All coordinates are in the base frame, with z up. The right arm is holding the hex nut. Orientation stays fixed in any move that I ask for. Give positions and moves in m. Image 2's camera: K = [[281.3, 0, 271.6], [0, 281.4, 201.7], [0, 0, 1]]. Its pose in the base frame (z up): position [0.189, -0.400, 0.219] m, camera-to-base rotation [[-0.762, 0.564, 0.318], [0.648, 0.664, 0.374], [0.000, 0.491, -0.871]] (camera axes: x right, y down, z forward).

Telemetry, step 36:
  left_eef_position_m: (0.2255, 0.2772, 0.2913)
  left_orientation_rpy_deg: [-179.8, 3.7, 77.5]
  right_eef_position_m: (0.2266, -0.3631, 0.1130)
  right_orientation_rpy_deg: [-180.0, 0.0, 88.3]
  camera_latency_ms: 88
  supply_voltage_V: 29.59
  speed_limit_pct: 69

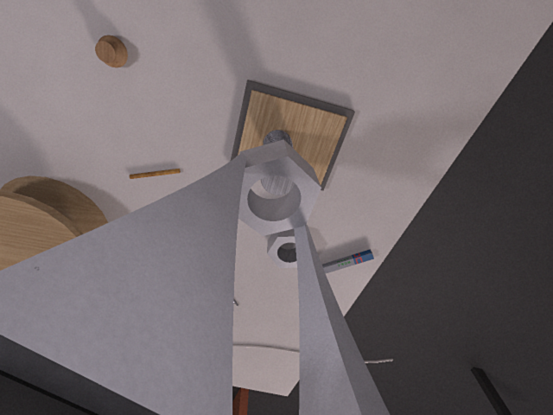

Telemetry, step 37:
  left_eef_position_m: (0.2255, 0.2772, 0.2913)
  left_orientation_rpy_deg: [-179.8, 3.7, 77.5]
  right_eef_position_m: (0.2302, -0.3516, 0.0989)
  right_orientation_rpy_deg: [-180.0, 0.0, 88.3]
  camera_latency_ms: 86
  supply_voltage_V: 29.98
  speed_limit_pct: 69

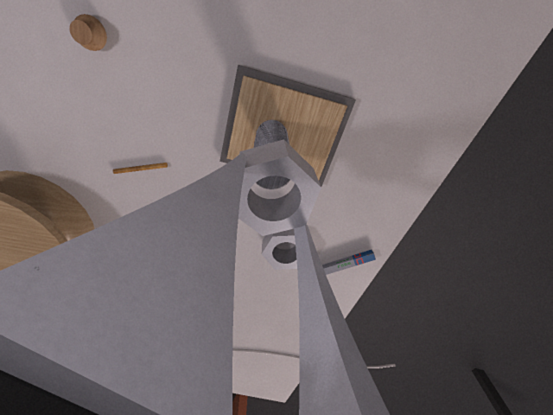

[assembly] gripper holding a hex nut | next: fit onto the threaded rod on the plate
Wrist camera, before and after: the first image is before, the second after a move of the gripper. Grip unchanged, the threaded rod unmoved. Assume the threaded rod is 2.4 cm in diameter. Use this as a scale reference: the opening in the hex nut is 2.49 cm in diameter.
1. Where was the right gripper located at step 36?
(0.2266, -0.3631, 0.1130)

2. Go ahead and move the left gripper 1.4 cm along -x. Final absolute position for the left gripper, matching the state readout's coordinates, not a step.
(0.2115, 0.2772, 0.2913)

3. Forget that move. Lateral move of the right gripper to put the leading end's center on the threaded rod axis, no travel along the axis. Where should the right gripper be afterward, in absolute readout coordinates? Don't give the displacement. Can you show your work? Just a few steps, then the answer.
Now at (0.2302, -0.3516, 0.0989)
Move by (-0.0010, -0.0013, 0.0000)
x: 0.2302 - 0.0010 = 0.2292
y: -0.3516 - 0.0013 = -0.3529
z: 0.0989 + 0.0000 = 0.0989
Answer: (0.2292, -0.3529, 0.0989)
